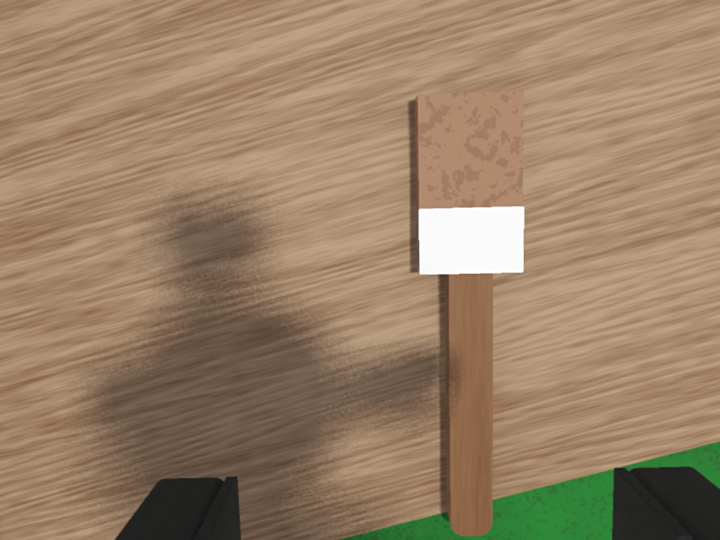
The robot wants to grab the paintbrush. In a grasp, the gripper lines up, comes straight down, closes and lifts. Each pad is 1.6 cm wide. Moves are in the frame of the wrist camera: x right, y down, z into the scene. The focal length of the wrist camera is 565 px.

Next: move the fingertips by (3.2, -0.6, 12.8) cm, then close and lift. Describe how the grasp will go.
It's held firmly, and lifts cleanly.

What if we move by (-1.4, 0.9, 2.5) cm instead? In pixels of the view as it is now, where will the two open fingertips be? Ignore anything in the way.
(204, 504) and (507, 497)

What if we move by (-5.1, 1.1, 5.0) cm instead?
(99, 477) and (355, 471)

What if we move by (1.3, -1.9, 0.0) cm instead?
(308, 417) and (680, 408)

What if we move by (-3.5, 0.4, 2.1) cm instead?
(109, 492) and (420, 485)

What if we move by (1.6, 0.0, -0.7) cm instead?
(316, 529) and (714, 520)

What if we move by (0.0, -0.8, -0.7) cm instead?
(232, 485) and (628, 476)
